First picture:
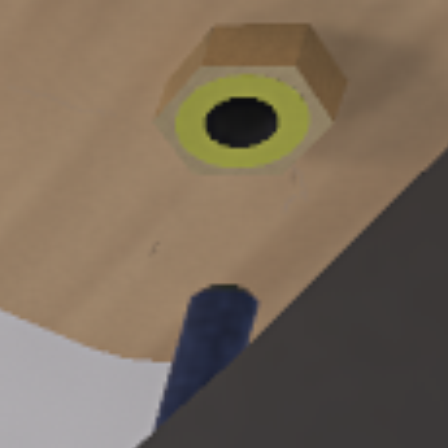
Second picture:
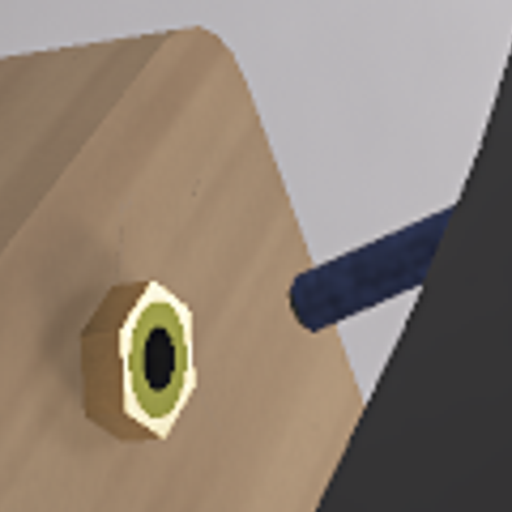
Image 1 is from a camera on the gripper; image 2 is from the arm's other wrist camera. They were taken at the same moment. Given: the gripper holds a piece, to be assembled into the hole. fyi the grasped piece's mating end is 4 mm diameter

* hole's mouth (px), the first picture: (241, 122)
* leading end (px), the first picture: (226, 293)
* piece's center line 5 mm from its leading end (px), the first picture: (204, 372)
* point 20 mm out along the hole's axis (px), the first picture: (151, 384)
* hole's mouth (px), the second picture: (158, 358)
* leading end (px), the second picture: (298, 307)
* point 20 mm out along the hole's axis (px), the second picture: (418, 329)
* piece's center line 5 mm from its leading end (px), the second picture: (363, 277)
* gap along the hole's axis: 1.18 cm
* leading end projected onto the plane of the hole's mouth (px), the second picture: (147, 324)
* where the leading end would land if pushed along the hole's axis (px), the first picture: (278, 140)
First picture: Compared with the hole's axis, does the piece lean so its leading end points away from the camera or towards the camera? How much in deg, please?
17° towards
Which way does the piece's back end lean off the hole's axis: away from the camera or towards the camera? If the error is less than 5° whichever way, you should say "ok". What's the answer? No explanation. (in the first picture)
away
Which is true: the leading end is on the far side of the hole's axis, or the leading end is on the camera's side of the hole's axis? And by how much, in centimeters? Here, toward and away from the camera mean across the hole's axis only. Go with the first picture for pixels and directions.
0.12 cm to the far side
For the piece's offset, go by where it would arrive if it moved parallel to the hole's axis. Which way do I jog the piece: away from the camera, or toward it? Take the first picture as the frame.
toward
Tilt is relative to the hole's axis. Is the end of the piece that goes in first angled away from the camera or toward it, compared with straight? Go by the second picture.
toward
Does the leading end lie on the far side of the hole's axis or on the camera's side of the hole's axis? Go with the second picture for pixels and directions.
camera's side
